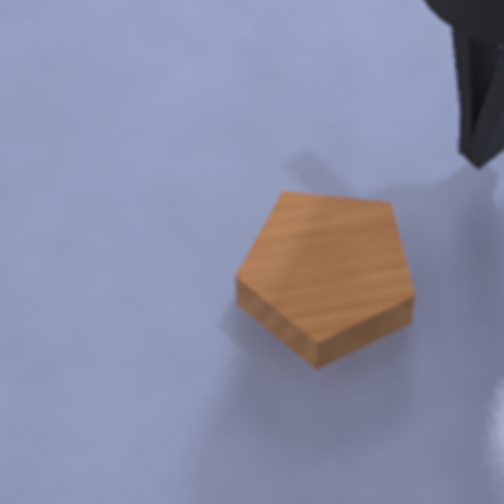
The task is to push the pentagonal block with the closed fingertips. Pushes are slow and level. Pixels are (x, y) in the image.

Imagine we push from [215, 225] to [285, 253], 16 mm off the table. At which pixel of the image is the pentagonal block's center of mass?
[327, 274]

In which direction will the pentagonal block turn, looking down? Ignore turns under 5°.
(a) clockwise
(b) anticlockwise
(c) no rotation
c
